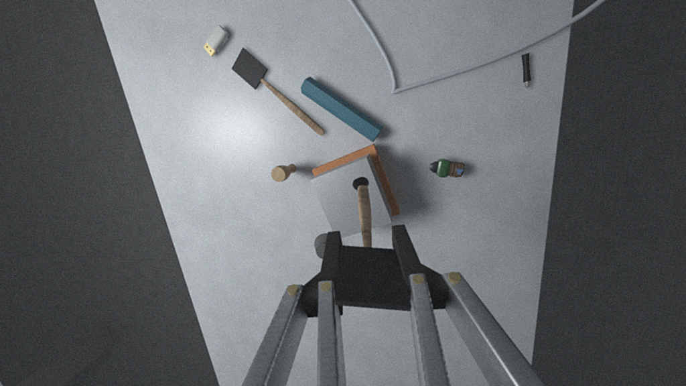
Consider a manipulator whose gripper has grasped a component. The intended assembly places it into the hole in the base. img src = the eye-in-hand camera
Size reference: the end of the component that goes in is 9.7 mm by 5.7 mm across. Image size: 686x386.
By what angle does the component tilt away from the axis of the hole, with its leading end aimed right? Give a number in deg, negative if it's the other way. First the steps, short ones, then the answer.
Leading end at [362, 187]
50 mm back along its center line: [364, 208]
If it were straight, that would be at [355, 203]
The difference has a component of 8.8 px right
At about 1.32 px/mm, that's 8.8 / 1.32 = 6.7 mm
Its rear end leans asin(6.7 / 50) = 8° that way, so its leading end points left
Answer: -8
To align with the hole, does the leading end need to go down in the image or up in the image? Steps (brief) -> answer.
Leading end at [362, 187], hole at [360, 183]
Gap along the axis ≈ 23.2 mm
Pushed straight in, it lands at [365, 181]
Its miss has a component of 2.3 px up in the image
Scale that way ≈ 0.93 px/mm
Offset = 2.3 / 0.93 = 2.5 mm
Answer: down
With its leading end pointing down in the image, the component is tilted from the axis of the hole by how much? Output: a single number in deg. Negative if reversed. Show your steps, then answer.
Leading end at [362, 187]
50 mm back along its center line: [364, 208]
If it were straight, that would be at [355, 203]
The difference has a component of 5.1 px down in the image
At about 1.25 px/mm, that's 5.1 / 1.25 = 4.1 mm
Its rear end leans asin(4.1 / 50) = 5° that way, so its leading end points up in the image
Answer: -5
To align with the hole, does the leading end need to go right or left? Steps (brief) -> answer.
Leading end at [362, 187], hole at [360, 183]
Gap along the axis ≈ 23.2 mm
Pushed straight in, it lands at [365, 181]
Its miss has a component of 4.5 px right
Scale that way ≈ 0.95 px/mm
Offset = 4.5 / 0.95 = 4.7 mm
Answer: left
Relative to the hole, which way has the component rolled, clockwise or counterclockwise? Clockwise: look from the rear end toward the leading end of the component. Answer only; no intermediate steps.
clockwise
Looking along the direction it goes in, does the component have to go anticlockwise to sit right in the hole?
Yes
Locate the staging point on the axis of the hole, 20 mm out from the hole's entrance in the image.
[358, 188]
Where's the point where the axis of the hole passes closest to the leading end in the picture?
[357, 189]
